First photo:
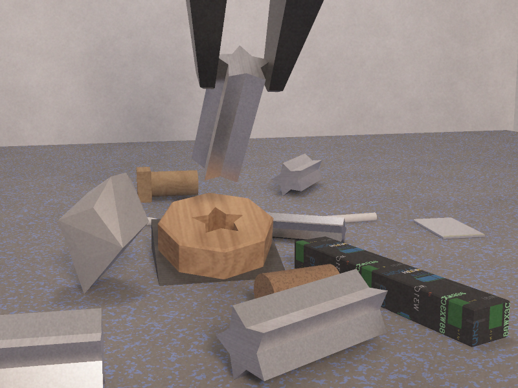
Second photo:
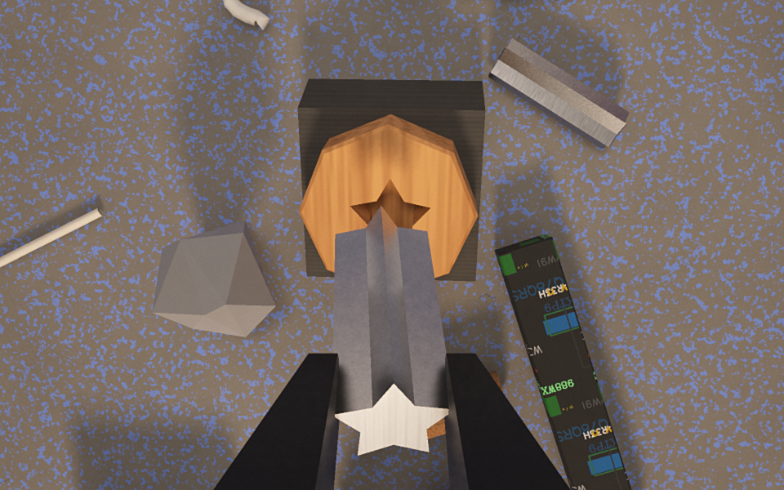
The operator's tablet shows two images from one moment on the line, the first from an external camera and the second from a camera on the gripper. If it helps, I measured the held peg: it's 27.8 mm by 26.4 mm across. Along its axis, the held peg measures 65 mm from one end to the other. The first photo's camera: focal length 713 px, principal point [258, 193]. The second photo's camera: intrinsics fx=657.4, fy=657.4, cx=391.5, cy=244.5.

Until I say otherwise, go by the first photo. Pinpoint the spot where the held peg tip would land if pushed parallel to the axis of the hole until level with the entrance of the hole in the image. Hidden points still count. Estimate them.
[216, 217]

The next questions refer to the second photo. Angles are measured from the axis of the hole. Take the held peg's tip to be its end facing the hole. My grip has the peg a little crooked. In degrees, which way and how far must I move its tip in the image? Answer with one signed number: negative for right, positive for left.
-10°

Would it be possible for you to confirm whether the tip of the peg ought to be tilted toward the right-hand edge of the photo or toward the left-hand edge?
It ought to be tilted toward the right-hand edge.

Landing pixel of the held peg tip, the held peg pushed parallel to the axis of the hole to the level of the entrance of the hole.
[388, 209]

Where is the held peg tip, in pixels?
[381, 244]

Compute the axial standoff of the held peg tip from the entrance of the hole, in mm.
31 mm

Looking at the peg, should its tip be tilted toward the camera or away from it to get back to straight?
away

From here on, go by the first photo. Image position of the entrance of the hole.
[218, 220]

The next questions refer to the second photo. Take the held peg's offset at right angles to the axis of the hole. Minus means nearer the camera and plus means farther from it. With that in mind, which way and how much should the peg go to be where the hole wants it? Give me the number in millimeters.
+3 mm

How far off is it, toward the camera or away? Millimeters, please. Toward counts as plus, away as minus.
+3 mm

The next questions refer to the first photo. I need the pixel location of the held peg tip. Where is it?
[218, 165]

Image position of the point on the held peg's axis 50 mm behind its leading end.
[237, 88]

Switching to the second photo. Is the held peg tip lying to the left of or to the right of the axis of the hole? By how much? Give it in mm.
left, 1 mm

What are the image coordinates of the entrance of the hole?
[390, 219]

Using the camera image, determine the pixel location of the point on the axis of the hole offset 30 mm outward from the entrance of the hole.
[383, 253]

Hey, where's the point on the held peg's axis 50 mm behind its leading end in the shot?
[390, 373]

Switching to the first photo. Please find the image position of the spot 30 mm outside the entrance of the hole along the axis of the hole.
[220, 170]

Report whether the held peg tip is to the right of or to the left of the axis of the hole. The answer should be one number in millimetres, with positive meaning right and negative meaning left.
-1

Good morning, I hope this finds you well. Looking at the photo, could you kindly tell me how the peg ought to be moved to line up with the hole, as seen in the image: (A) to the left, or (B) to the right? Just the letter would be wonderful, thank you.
B

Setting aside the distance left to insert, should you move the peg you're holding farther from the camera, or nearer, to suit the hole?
Nearer

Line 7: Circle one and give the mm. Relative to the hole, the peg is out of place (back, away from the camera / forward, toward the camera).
Back, away from the camera, 3 mm
